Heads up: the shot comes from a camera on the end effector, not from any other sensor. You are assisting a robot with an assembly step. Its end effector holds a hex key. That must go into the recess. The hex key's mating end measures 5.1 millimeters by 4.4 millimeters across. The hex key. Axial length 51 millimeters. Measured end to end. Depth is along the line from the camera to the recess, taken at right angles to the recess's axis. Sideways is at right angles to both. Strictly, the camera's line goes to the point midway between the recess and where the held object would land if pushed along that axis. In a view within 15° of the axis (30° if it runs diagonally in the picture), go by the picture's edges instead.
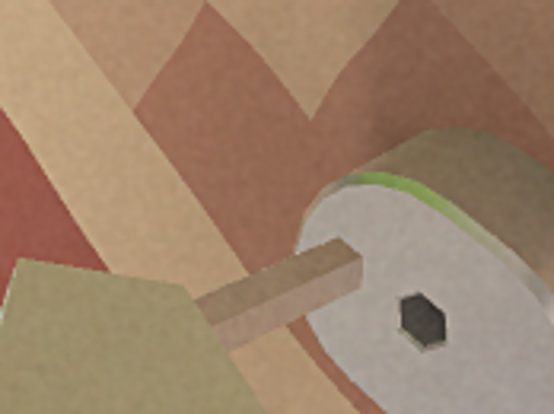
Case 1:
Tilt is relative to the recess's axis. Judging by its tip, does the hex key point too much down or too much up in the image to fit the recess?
down
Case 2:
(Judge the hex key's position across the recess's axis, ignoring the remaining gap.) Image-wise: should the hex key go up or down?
Down
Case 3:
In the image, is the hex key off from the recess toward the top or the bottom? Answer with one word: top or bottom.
top
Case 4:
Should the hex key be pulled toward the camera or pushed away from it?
pushed
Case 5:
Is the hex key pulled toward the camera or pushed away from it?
pulled
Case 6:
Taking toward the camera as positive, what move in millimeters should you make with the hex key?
-10 mm
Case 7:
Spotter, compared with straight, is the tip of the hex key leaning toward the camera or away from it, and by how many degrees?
Away from the camera, 10°
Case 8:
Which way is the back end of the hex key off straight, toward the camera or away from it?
Toward the camera, by 10°.
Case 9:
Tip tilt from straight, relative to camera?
10° away from the camera.
